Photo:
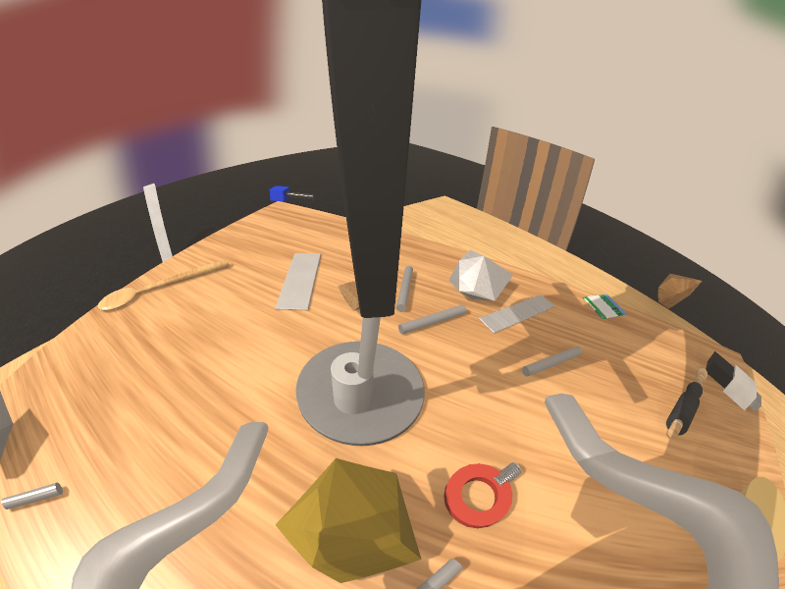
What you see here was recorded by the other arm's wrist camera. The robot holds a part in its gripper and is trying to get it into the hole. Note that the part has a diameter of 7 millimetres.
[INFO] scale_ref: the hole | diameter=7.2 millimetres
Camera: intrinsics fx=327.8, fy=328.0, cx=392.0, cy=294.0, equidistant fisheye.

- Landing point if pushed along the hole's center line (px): (365, 376)
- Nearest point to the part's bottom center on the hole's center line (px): (352, 363)
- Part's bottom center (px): (365, 373)
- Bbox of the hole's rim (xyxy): [344, 361, 359, 373]
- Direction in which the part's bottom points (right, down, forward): [-0.13, 0.80, 0.58]
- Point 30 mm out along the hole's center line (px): (351, 320)
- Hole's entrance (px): (352, 367)
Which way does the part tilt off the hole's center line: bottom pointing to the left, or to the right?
Left
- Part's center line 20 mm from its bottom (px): (368, 342)
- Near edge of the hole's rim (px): (352, 373)
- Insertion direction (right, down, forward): [-0.07, 0.80, 0.59]
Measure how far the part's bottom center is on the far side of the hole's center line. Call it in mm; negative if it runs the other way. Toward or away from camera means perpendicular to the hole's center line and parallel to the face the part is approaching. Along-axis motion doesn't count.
-6
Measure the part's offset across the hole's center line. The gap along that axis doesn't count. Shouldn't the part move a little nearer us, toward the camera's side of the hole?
No
